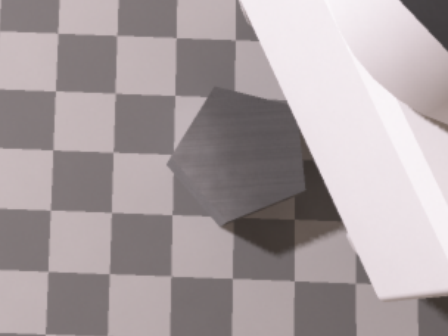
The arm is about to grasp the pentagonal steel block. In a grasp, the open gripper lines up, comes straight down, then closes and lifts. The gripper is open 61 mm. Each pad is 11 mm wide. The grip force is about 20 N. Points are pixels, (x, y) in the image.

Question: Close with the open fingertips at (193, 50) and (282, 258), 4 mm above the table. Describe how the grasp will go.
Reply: It's held firmly, and lifts cleanly.
